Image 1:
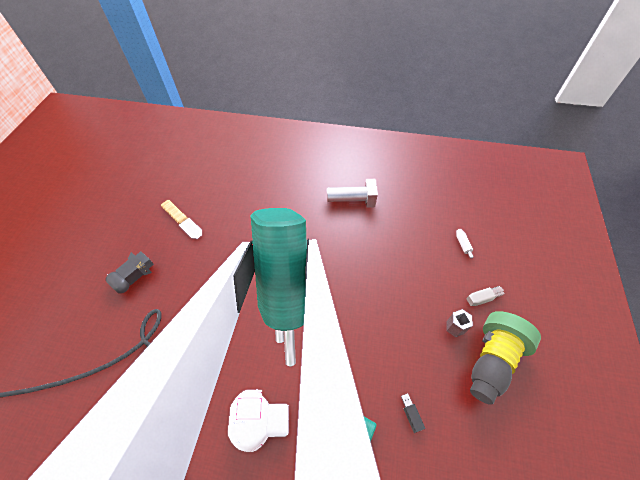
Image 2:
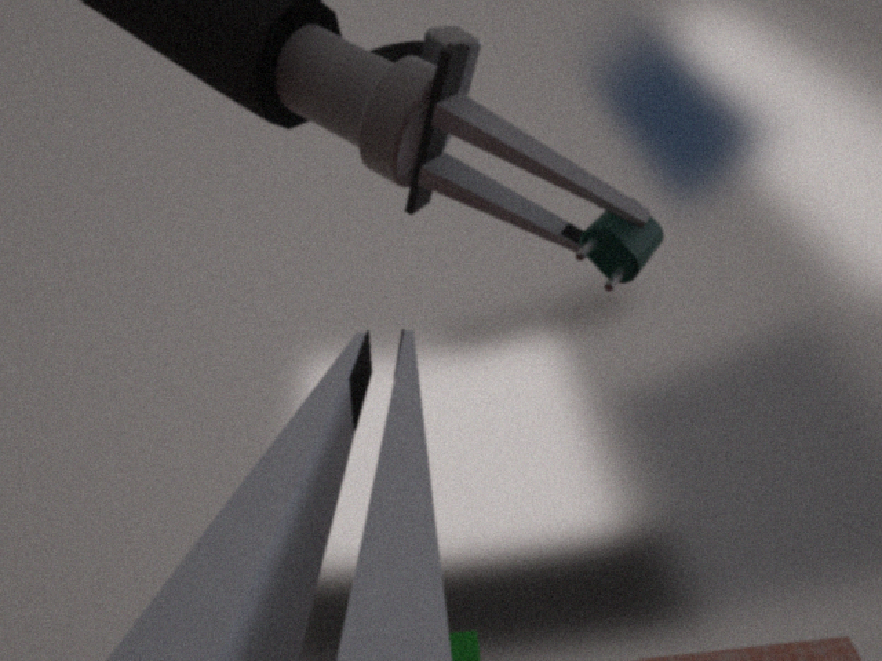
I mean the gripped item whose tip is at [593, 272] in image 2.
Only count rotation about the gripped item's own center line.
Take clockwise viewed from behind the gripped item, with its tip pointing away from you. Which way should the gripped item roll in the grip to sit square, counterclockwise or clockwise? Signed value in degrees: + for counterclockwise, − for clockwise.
-18
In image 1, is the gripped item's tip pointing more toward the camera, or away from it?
away
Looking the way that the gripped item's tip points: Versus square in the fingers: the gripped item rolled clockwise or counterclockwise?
counterclockwise
